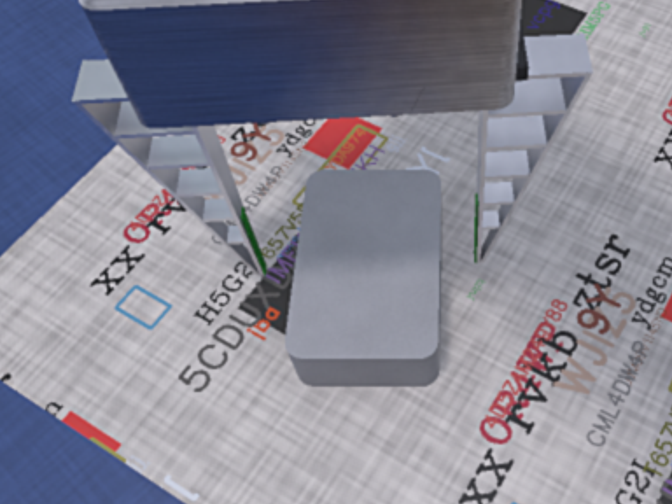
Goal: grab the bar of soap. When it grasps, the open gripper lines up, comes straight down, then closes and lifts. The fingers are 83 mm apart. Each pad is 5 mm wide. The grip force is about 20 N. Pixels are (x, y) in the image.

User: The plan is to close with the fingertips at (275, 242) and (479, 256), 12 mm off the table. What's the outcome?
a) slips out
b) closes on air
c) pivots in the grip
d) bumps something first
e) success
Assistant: e
